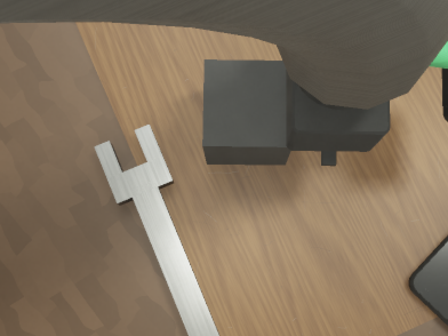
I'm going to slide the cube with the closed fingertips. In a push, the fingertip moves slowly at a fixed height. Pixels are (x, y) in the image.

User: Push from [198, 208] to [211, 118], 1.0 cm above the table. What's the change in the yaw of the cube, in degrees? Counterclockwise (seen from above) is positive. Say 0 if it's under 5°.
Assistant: -39
